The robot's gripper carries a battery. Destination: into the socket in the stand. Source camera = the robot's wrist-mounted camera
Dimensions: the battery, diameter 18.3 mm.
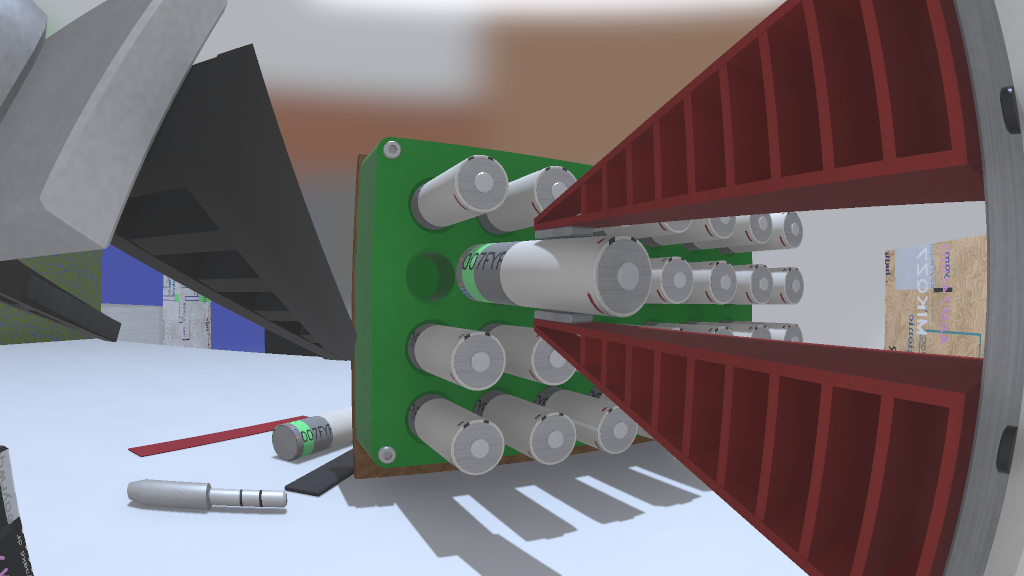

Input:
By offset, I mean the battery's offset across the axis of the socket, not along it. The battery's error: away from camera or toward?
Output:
Away from the camera.
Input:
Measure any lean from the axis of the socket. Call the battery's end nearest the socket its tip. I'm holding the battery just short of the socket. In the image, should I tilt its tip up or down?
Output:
Down
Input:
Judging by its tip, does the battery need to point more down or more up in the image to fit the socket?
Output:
down
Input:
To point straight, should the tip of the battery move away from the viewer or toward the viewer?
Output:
away
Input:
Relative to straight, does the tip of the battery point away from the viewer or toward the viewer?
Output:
toward
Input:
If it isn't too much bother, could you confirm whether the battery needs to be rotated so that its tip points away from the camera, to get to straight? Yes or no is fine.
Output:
Yes
